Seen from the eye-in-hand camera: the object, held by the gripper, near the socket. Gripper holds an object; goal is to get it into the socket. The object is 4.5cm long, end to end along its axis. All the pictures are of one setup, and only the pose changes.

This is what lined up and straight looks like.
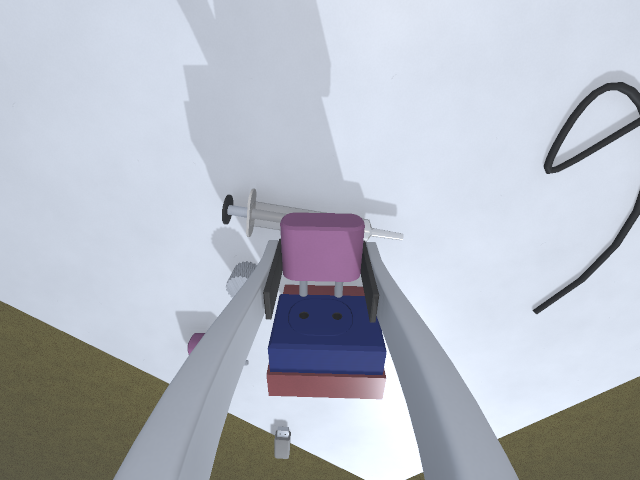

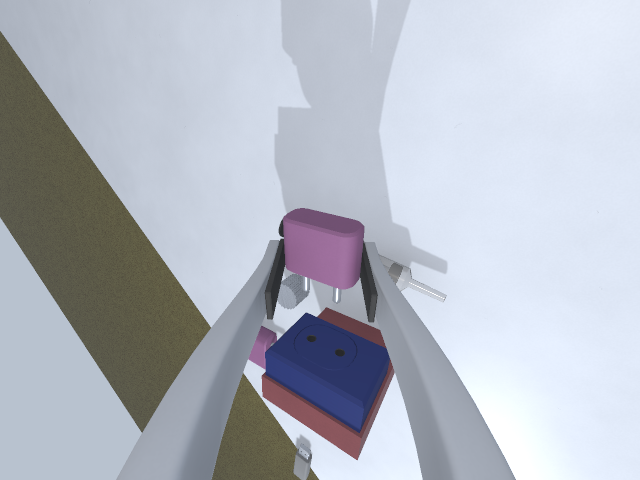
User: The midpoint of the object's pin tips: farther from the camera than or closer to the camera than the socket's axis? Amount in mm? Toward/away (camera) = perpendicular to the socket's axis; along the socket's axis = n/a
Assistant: farther, 3 mm
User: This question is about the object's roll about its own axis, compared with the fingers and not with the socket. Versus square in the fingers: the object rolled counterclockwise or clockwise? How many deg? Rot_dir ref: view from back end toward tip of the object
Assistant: clockwise, 29 deg
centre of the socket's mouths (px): [325, 345]

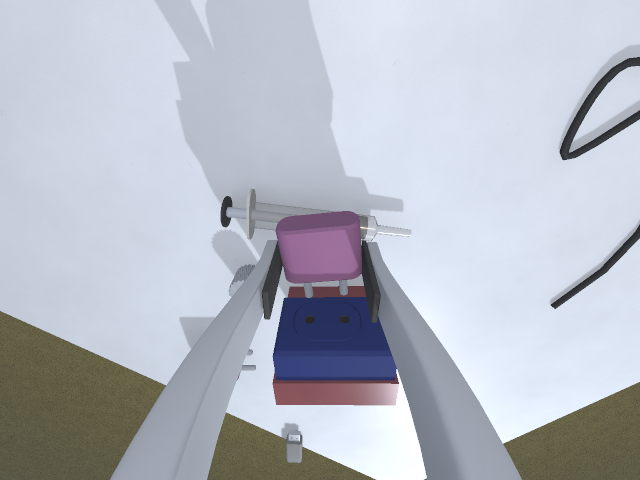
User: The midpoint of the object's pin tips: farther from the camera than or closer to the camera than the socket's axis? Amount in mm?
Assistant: farther, 7 mm
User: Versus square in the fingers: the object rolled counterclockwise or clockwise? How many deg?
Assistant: 0 deg
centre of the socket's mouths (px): [327, 319]

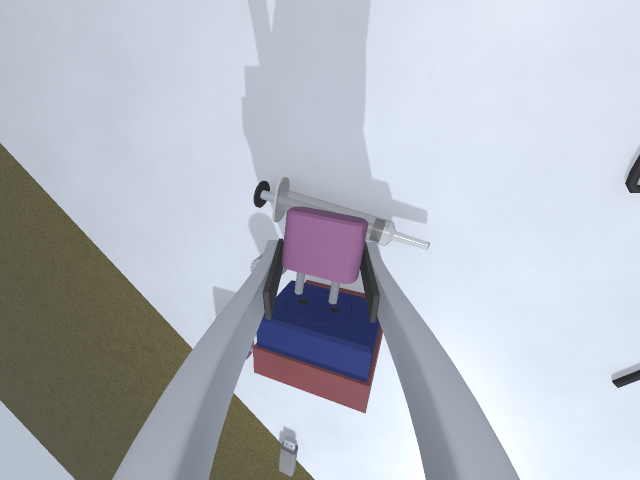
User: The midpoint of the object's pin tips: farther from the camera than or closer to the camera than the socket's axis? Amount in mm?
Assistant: closer, 6 mm
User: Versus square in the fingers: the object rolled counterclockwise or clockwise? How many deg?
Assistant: clockwise, 16 deg
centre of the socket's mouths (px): [318, 305]
